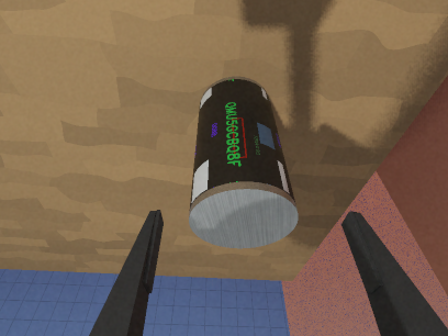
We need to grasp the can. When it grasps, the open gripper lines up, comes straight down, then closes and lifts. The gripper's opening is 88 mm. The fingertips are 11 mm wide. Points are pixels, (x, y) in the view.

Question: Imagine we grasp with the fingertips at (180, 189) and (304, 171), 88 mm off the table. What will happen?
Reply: It's held firmly, and lifts cleanly.
